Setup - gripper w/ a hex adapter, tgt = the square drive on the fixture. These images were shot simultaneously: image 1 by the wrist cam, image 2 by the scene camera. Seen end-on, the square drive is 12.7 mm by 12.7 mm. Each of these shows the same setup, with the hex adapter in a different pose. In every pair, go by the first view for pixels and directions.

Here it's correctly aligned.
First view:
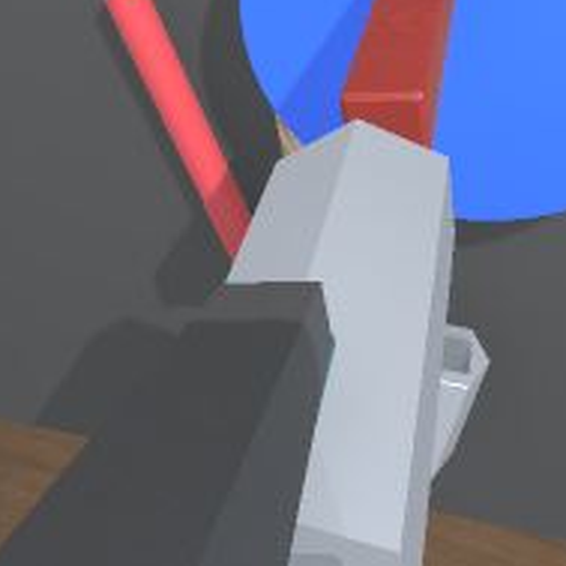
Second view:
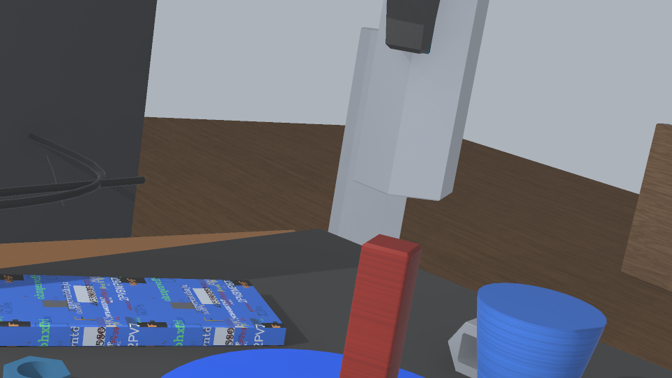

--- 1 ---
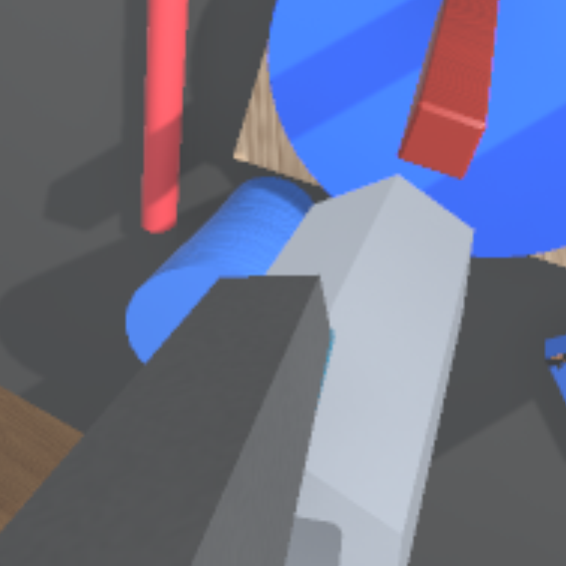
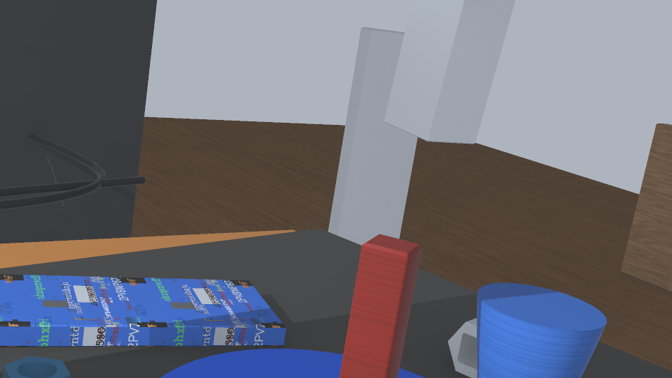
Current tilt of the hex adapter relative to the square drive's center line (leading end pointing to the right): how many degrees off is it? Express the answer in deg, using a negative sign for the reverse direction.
5
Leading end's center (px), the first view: [389, 258]
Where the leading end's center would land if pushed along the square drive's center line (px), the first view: [418, 137]
